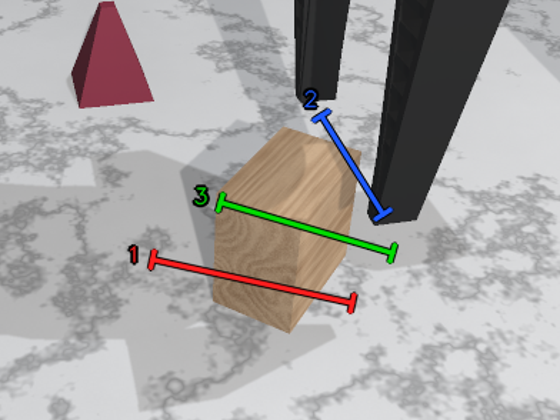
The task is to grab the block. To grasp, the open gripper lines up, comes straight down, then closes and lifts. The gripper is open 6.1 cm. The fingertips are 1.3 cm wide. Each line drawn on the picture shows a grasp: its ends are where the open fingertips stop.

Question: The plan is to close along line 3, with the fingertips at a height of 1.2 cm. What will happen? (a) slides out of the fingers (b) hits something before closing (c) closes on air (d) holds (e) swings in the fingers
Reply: d
